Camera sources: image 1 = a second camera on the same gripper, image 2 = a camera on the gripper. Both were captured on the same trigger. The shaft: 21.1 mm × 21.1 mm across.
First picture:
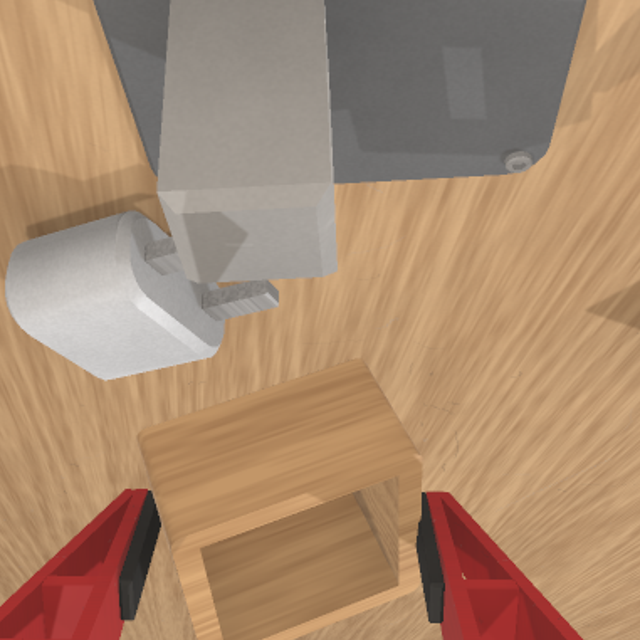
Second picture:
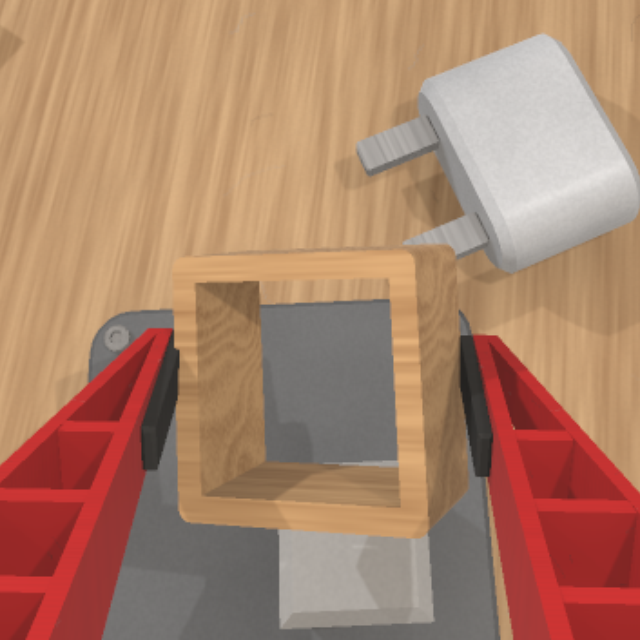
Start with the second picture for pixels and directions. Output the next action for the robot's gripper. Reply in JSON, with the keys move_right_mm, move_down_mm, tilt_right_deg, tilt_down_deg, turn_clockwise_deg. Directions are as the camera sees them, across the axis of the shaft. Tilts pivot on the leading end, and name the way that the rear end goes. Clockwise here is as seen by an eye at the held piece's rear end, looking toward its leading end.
{"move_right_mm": 0.2, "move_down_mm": 19.8, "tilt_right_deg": 20, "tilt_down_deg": -18, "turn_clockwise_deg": -3}

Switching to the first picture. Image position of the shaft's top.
(253, 247)

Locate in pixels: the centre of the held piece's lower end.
(264, 465)

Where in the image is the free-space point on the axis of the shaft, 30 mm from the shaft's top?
(251, 473)

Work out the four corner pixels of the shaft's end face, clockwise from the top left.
(175, 213), (316, 206), (323, 277), (198, 283)

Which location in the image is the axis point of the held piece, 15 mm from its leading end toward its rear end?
(303, 556)

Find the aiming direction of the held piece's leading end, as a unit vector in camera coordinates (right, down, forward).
[-0.36, -0.60, 0.71]

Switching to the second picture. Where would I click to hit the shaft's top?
(353, 541)

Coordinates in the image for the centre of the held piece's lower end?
(347, 366)

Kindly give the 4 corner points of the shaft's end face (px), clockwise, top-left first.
(290, 478), (410, 473), (419, 606), (293, 612)

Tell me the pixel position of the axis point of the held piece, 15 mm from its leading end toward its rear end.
(299, 386)

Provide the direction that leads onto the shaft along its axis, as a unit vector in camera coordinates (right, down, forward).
[0.02, 0.42, 0.91]

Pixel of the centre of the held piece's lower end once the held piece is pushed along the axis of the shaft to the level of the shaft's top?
(351, 394)

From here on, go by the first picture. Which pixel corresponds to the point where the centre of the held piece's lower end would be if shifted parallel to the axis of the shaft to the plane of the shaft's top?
(264, 318)
